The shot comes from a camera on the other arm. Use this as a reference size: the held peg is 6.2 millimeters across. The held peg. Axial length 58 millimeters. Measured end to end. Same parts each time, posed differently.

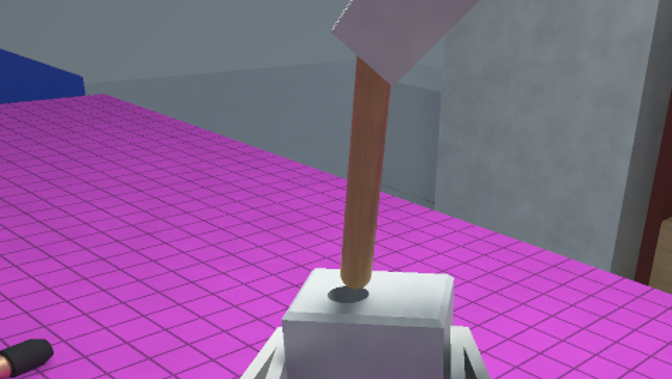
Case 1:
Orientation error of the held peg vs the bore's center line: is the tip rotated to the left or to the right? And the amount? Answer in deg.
Left, 7°

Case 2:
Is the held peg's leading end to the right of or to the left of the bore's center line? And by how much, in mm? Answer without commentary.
Right, 1.4 mm

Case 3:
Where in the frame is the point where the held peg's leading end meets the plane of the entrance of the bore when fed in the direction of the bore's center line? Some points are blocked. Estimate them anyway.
[355, 294]

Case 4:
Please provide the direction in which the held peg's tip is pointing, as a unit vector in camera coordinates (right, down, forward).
[-0.15, 0.84, 0.53]

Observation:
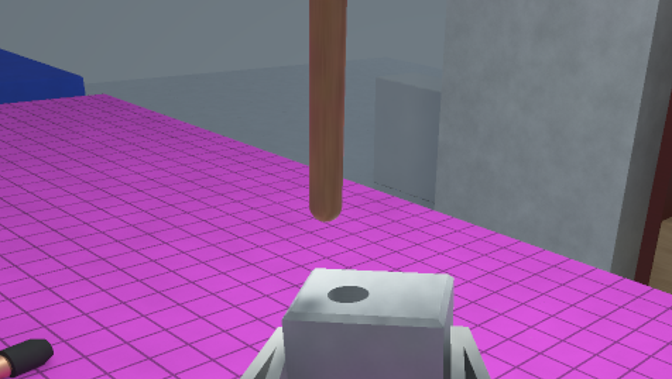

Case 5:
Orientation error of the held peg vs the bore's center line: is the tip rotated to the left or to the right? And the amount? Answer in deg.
Left, 4°

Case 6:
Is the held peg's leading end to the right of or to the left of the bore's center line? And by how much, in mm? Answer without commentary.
Left, 3.6 mm

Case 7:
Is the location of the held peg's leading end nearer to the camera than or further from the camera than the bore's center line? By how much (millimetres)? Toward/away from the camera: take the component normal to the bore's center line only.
Further, 0.6 mm

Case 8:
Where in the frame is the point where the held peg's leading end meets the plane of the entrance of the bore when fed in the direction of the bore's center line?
[330, 293]

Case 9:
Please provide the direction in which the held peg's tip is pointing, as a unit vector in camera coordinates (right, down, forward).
[-0.09, 0.88, 0.47]
